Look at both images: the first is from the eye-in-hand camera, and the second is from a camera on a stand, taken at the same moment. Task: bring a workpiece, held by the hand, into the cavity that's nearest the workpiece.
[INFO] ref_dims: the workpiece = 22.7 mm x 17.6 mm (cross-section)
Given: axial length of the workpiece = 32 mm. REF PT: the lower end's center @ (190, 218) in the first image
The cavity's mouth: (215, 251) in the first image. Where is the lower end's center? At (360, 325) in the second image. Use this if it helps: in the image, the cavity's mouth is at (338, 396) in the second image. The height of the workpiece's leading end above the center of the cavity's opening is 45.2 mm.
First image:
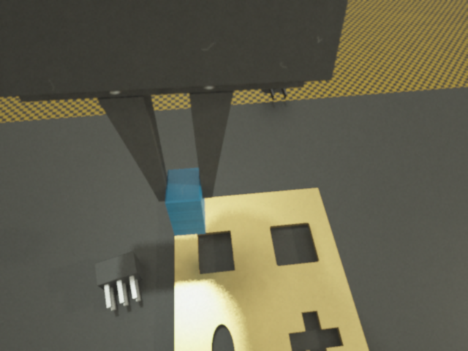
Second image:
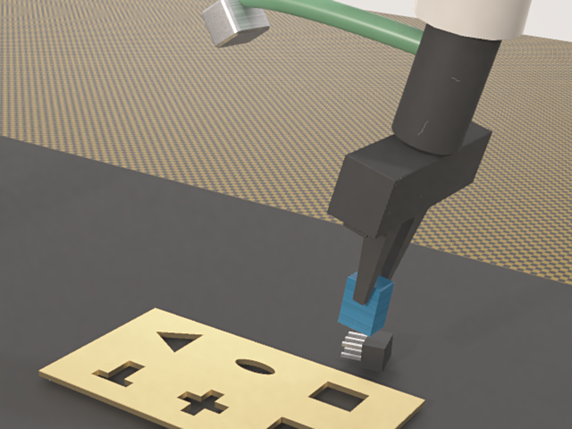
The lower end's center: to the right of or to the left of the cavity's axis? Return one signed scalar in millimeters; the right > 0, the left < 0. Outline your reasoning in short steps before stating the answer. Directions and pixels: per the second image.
Lower end at (360, 325), cavity at (338, 396)
Gap along the axis ≈ 45.2 mm
Pushed straight in, it lands at (355, 390)
Its miss has a component of 15.8 px to the right
Scale that way ≈ 1.62 px/mm
Offset = 15.8 / 1.62 = 9.8 mm
Answer: +9.8

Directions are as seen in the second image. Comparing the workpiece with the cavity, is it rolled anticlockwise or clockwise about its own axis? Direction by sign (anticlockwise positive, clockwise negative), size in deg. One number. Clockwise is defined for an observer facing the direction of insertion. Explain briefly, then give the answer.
Across its lower end, its midline runs from (346, 318) to (375, 332)
Matched to the cavity, that would run from (345, 318) to (375, 332)
So it's rolled about 1° clockwise
Answer: -1

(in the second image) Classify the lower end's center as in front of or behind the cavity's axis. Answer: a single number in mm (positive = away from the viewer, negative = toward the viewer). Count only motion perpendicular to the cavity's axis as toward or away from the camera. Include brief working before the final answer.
The second image: lower end at (360, 325), cavity at (338, 396)
The first image: lower end at (190, 218), cavity at (215, 251)
Let g be the gap along the axis, d the offset away from the second image's camera, and s the offset to the right in the second image
s ≈ 9.8 mm
In the second image it looks 43.7 mm out along the axis: 0.87 g + 0.49 d = 43.7
In the first image it looks -12.2 mm across the axis (right is positive): -0.91 d - 0.41 s = -12.2
Solving: g = 45.2 mm, d = 9.0 mm
Answer: +9.0

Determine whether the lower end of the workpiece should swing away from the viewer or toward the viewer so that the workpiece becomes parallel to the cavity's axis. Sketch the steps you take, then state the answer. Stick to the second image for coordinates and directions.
Lower end at (360, 325)
10 mm back along its center line: (363, 311)
If it were straight, that would be at (362, 310)
The difference has a component of 0.4 px toward the viewer
At about 0.7 px/mm, that's 0.4 / 0.7 = 0.6 mm
Its rear end leans asin(0.6 / 10) = 3° that way, so its lower end points away from the viewer
Answer: Toward

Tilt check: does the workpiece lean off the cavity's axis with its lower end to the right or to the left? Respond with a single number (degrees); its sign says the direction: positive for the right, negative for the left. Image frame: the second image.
-7
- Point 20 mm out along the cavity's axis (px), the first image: (214, 240)
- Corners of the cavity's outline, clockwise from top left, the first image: (197, 233), (230, 230), (235, 270), (198, 274)
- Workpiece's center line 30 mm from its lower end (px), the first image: (184, 186)
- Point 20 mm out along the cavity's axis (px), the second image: (341, 367)
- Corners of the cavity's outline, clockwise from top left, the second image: (307, 396), (327, 381), (369, 395), (350, 412)
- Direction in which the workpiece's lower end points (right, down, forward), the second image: [-0.17, 0.90, 0.41]
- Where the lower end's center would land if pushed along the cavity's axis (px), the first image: (197, 246)

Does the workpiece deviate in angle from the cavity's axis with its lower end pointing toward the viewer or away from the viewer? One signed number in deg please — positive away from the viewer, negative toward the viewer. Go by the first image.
-8

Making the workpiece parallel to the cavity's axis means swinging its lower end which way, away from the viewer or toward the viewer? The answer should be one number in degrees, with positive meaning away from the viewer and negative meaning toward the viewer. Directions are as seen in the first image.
+8
